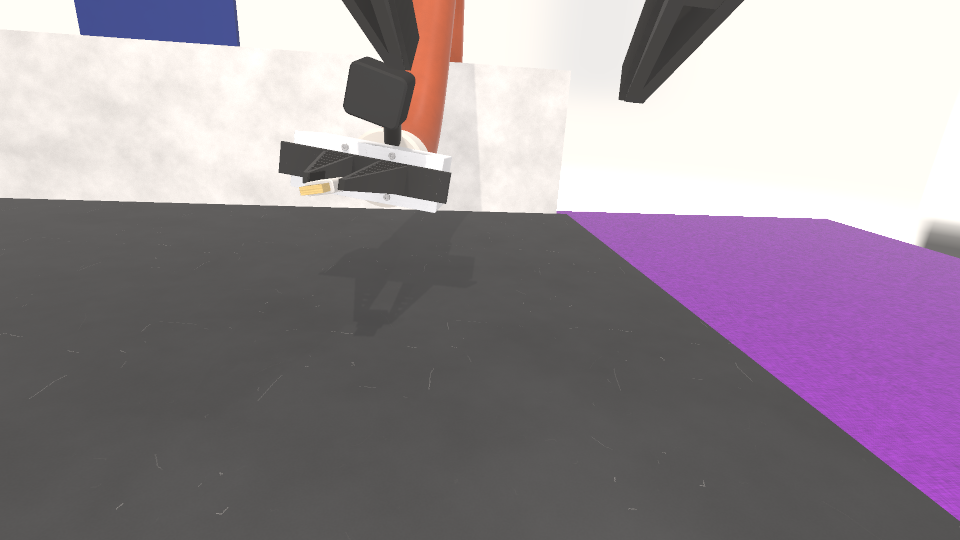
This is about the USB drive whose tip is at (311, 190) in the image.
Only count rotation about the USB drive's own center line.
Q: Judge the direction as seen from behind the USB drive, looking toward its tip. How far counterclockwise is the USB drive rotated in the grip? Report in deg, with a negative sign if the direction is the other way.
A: -17
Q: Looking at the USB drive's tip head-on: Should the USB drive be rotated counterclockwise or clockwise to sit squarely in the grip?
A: clockwise
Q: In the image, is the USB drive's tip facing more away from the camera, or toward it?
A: toward
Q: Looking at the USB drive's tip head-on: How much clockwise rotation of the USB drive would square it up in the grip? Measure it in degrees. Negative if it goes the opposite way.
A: 17
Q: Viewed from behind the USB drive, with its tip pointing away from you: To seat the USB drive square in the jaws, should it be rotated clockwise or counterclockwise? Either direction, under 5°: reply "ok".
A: counterclockwise
